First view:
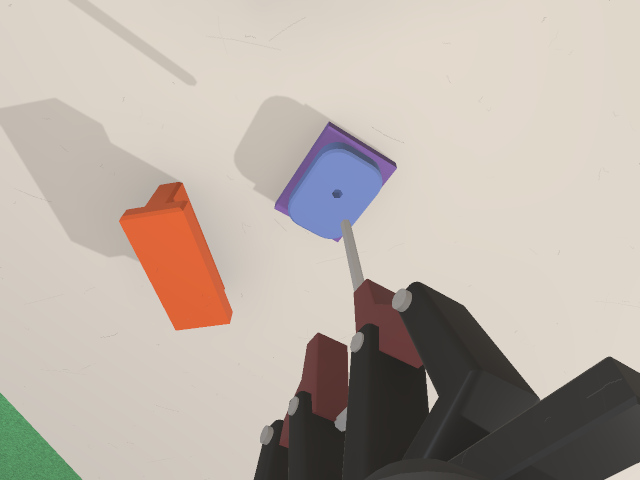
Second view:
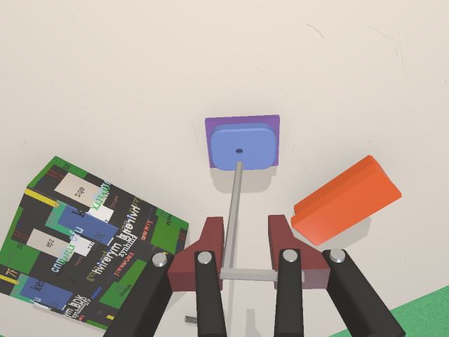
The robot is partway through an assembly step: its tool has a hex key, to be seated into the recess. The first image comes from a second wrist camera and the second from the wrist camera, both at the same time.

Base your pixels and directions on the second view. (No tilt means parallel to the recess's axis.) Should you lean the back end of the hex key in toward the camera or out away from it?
away

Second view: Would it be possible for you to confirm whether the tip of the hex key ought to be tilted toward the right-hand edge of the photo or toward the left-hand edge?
It ought to be tilted toward the left-hand edge.

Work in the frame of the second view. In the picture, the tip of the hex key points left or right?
right

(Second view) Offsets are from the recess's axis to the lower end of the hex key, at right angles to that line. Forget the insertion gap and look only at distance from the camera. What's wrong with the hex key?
Too close to the camera.

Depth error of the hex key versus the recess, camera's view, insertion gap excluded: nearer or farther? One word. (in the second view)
nearer
